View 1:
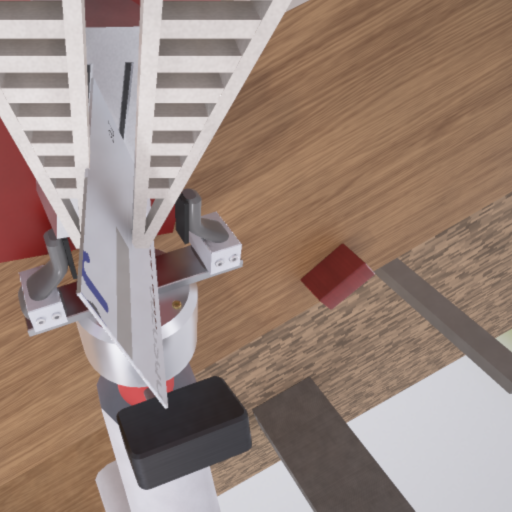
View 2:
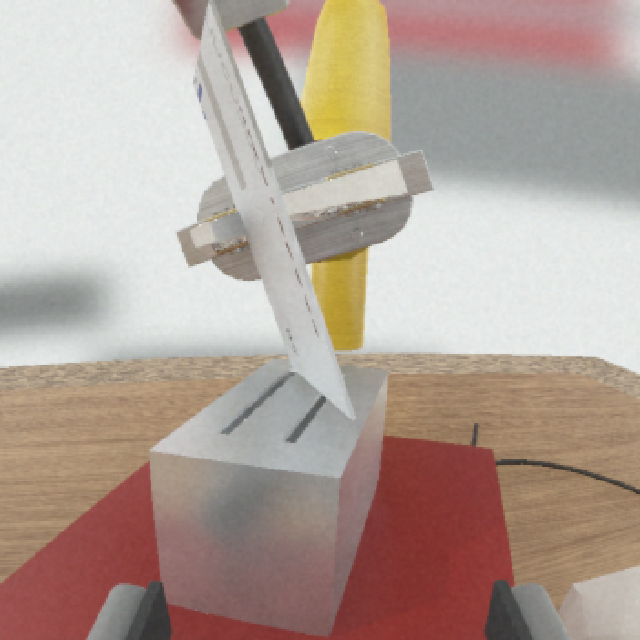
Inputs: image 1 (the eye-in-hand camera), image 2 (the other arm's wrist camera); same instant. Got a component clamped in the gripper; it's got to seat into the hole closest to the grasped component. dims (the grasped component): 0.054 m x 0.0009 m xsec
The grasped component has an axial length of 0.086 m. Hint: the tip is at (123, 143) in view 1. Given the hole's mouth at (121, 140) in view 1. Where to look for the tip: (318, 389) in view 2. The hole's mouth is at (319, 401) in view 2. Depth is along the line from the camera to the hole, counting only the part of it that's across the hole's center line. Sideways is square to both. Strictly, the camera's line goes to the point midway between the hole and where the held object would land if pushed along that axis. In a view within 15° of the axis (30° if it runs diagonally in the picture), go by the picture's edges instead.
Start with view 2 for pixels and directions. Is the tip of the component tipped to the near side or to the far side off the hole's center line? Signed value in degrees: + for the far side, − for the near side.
+2.6

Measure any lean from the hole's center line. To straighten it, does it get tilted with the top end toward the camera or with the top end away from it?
Top away

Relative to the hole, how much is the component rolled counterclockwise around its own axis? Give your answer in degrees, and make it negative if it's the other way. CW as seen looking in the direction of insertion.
+28.3

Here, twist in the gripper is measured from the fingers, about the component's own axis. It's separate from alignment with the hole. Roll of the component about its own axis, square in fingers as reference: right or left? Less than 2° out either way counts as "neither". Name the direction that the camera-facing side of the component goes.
right

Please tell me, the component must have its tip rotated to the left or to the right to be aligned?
To the left.

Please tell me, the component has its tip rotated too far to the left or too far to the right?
Too far to the right.
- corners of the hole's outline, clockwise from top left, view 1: (126, 65), (132, 64), (117, 202), (113, 202)
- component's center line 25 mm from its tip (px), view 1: (125, 188)
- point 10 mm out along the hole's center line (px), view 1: (131, 154)
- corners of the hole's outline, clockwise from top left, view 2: (336, 374), (343, 375), (294, 441), (284, 440)
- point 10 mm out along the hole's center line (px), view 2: (321, 361)
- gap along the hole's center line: 3.0 mm
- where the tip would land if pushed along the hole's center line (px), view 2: (318, 401)
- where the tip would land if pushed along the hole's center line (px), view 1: (120, 139)
